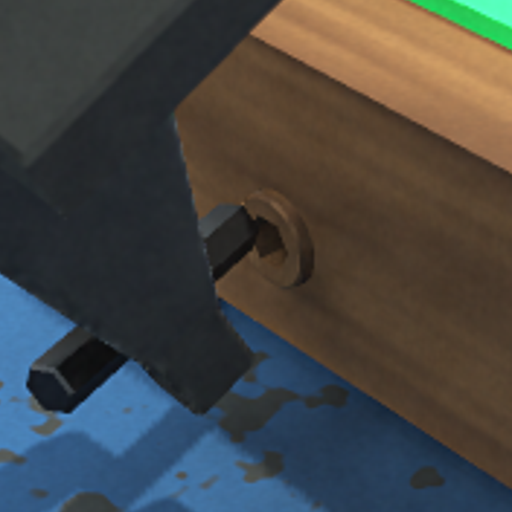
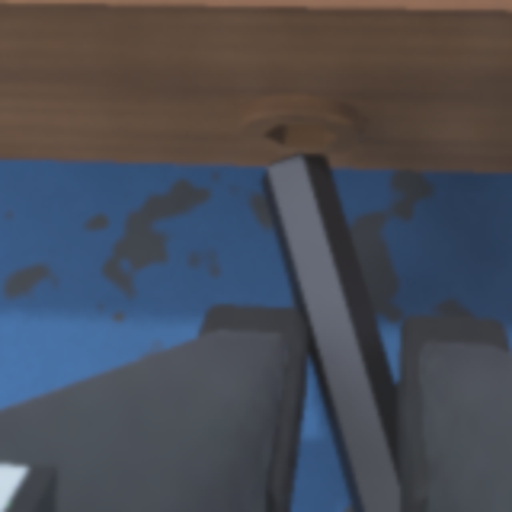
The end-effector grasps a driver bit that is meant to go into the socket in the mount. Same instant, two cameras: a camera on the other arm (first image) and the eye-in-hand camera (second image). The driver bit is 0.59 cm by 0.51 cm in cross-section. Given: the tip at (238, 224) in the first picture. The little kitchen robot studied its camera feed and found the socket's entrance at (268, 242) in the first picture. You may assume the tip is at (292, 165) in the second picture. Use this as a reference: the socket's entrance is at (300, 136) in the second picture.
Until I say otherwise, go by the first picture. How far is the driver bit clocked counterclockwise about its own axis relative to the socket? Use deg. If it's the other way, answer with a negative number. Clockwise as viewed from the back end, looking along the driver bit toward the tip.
11
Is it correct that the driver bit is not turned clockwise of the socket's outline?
Yes
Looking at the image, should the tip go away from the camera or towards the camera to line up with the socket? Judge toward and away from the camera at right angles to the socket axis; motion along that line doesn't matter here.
away
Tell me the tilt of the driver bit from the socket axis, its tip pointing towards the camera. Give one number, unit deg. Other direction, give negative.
-15
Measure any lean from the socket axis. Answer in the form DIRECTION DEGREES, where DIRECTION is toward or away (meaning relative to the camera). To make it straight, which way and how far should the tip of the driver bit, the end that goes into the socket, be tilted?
toward 15
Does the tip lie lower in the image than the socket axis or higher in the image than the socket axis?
higher
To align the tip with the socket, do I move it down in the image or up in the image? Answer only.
down
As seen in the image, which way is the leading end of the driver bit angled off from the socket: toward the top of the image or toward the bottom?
top
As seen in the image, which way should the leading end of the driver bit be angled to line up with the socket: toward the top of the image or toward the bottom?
bottom
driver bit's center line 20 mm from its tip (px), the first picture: (129, 320)
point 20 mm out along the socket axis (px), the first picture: (115, 314)
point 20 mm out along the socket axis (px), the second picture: (284, 372)
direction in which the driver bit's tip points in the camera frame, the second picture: [-0.27, -0.88, 0.39]
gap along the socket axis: 3.9 mm
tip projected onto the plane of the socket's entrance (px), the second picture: (295, 120)
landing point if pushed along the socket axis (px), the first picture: (267, 211)
